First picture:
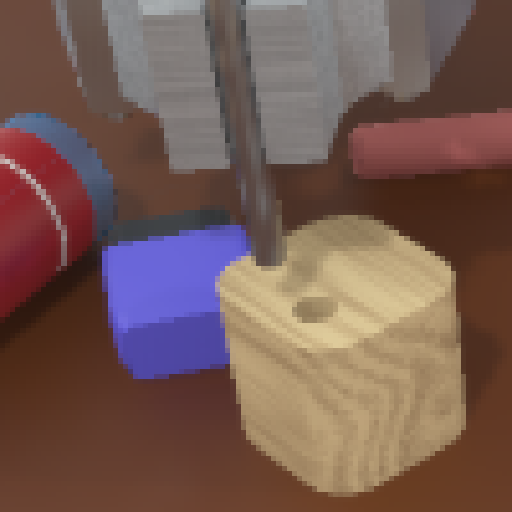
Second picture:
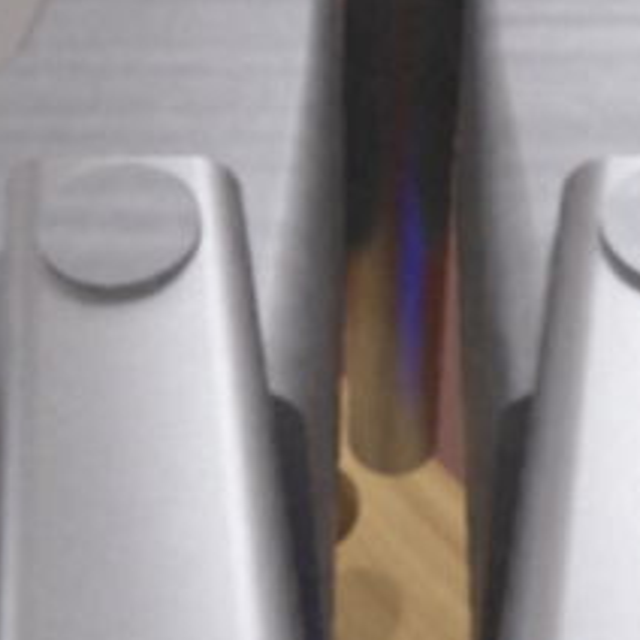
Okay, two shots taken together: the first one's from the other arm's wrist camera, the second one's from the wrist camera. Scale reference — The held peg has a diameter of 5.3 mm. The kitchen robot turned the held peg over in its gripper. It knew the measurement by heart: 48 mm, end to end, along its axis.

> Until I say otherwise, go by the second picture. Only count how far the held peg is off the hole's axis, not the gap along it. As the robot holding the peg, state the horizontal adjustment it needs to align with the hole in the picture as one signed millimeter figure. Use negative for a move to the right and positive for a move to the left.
+5.6 mm
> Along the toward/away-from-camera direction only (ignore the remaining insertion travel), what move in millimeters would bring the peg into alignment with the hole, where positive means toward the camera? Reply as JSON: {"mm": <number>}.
{"mm": -1.3}
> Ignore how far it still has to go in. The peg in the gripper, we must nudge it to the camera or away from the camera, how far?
Away from the camera, 1.3 mm.
